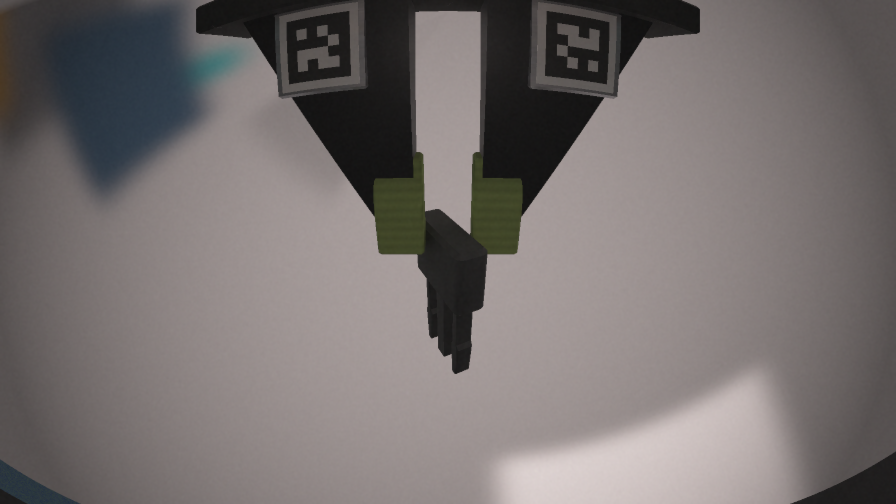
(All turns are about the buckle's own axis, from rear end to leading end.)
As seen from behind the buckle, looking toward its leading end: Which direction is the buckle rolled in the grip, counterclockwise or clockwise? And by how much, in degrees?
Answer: Counterclockwise, 27°

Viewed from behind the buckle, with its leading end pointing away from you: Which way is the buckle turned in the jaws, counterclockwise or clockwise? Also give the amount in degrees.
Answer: Counterclockwise, 27°

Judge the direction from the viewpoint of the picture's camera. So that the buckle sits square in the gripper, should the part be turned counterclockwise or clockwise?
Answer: Clockwise
